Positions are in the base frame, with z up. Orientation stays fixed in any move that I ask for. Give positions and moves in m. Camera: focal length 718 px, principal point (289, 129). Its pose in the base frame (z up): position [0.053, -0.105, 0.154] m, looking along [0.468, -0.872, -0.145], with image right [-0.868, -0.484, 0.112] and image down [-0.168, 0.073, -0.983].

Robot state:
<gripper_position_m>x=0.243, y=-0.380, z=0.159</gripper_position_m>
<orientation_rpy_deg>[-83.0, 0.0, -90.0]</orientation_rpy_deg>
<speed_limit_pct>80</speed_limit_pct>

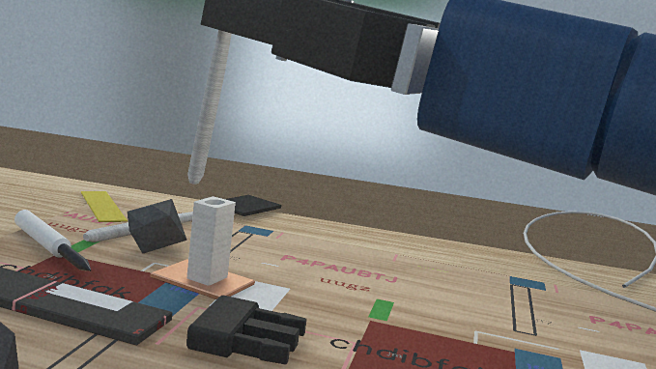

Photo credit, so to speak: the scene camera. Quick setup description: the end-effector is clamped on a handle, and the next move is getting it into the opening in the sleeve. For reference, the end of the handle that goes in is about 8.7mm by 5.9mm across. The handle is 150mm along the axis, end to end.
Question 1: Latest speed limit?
80%
